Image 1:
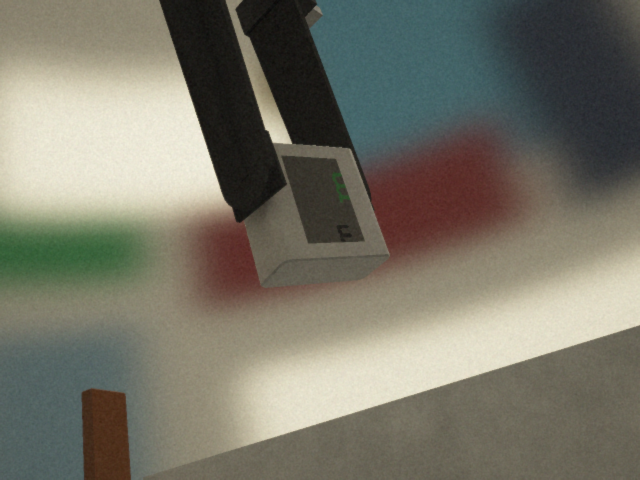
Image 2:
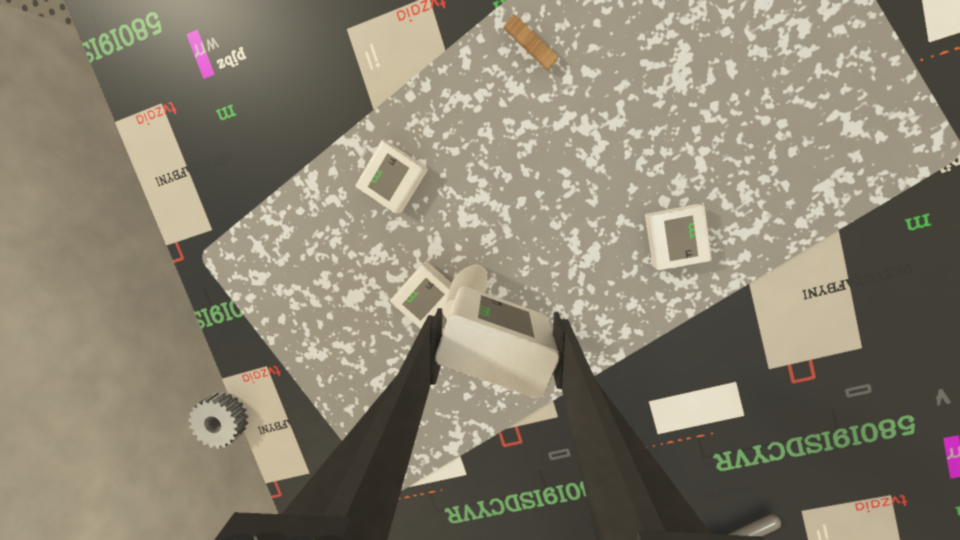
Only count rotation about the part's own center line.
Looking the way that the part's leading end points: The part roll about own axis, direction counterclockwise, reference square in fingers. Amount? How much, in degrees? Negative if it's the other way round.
-19
